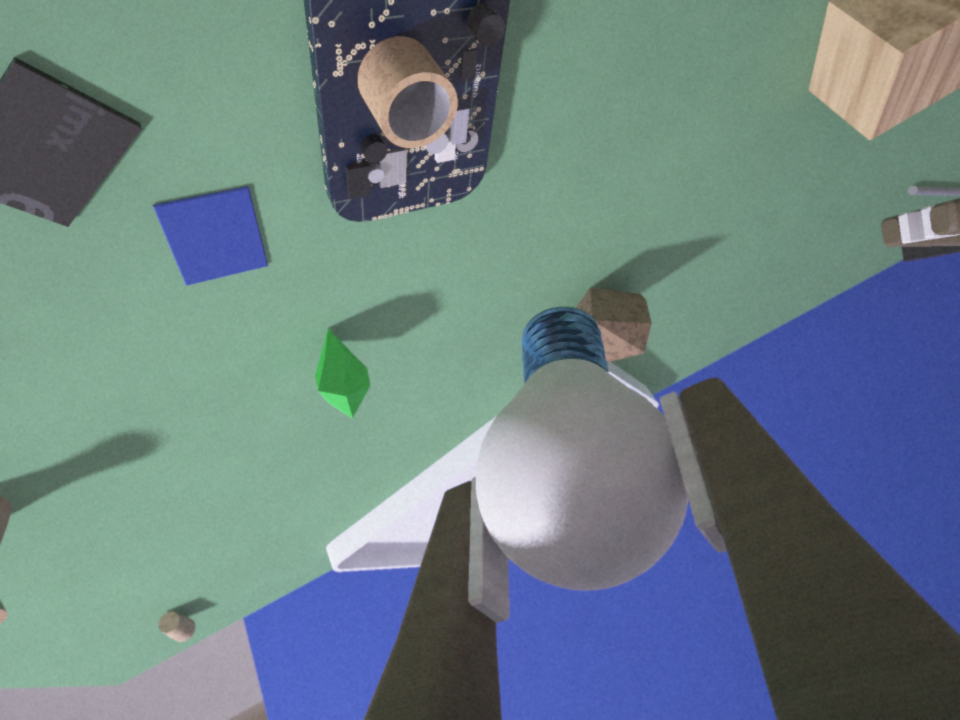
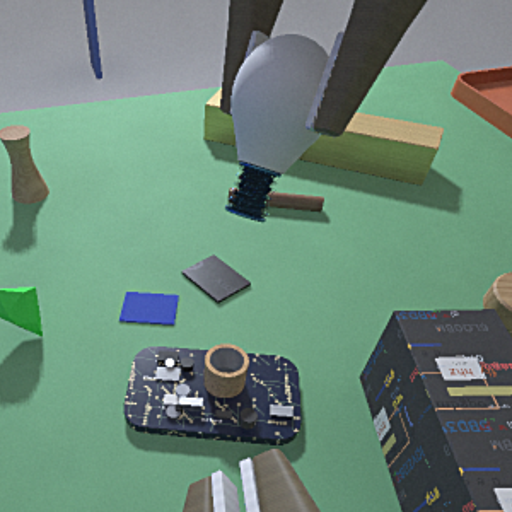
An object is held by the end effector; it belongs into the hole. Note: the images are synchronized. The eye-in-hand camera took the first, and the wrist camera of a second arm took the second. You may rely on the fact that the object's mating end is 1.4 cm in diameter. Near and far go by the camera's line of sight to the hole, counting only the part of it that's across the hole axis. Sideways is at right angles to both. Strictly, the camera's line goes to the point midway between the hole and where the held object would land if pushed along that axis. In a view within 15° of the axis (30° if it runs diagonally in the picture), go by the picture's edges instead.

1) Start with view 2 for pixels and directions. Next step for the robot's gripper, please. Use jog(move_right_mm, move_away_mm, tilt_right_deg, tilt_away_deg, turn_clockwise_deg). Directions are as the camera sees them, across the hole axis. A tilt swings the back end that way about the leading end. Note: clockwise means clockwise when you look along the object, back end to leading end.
jog(0.5, -0.6, -12, -28, 0)
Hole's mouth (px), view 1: [419, 112]
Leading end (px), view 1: [560, 336]
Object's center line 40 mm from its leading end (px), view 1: [587, 535]
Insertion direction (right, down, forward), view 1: [-0.43, -0.77, 0.48]
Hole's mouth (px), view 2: [227, 359]
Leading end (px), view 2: [244, 216]
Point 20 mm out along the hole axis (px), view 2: [231, 326]
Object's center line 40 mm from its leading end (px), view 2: [295, 62]
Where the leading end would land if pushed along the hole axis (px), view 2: [225, 358]
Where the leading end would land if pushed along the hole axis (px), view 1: [416, 114]
